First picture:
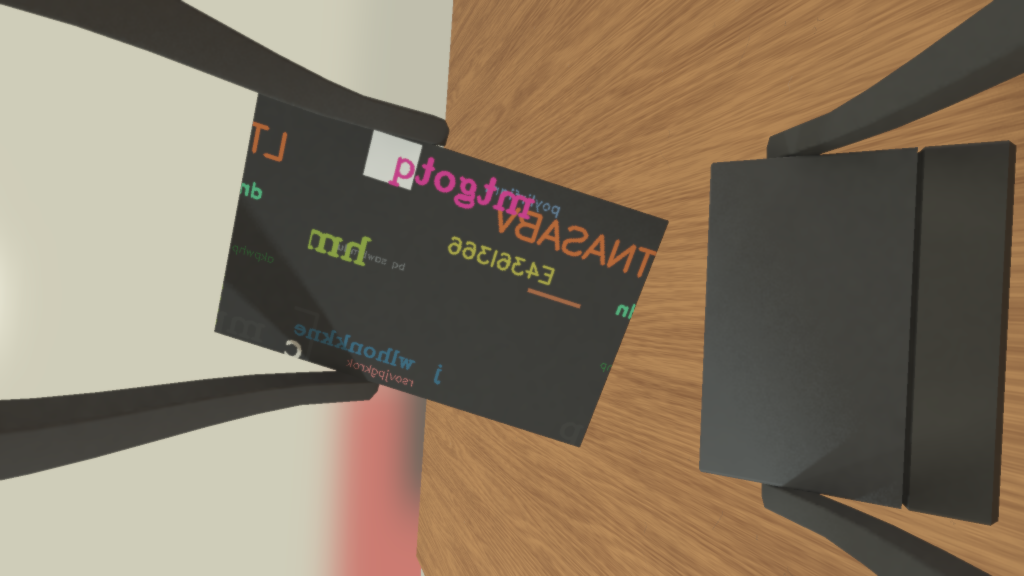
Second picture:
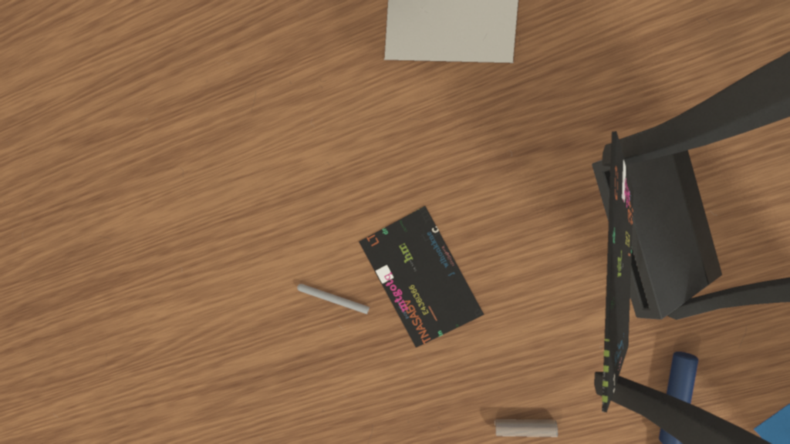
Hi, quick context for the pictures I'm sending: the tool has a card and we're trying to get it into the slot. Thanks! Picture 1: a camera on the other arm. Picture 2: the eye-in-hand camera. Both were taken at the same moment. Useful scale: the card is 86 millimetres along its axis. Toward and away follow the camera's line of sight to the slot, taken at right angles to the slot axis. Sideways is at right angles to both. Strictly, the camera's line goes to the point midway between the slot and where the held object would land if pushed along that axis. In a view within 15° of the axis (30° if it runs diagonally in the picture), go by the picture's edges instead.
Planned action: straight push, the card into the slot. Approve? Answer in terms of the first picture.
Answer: Not yet. Swing the card's tail end 14° toward the bottom of the picture and 34° away from the viewer, pivoting on its tip. Roll it 11° anticlockwise, as seen from its tail end. Shift the card 6 mm toward the top of the picture and 9 mm away from the viewer. Then guide it straight in.
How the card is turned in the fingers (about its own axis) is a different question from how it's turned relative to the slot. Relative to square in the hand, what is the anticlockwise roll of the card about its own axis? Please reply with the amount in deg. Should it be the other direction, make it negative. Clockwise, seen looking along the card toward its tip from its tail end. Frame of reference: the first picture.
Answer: 0
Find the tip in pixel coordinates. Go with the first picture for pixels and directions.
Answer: (621, 340)
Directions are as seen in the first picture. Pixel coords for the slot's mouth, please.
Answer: (711, 317)
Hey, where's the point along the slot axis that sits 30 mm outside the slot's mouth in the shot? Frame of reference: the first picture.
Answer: (582, 310)
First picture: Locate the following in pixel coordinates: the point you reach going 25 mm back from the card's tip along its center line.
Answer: (510, 304)
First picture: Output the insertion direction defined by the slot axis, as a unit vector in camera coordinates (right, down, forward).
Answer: [0.84, 0.04, -0.54]
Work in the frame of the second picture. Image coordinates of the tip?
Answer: (629, 268)
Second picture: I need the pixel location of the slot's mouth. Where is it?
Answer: (626, 240)
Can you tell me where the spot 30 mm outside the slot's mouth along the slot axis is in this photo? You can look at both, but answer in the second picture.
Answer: (577, 267)
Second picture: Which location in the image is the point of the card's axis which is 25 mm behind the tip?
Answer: (625, 268)
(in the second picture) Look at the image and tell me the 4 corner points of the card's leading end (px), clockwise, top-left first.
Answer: (630, 195), (633, 195), (628, 342), (625, 342)
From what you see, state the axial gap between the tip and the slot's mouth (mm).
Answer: 16
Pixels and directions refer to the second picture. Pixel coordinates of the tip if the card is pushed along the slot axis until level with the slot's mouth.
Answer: (654, 253)
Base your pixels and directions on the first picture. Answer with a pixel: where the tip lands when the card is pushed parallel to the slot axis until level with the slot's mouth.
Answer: (697, 346)
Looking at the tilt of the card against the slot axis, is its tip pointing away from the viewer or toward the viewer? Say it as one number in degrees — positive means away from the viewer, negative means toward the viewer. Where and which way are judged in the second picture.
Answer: 36
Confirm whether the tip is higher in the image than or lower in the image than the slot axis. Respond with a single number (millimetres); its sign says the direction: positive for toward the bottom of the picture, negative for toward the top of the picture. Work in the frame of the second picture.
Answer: 9
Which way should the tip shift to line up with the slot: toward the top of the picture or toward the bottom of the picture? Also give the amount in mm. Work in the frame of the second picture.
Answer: 9 mm up
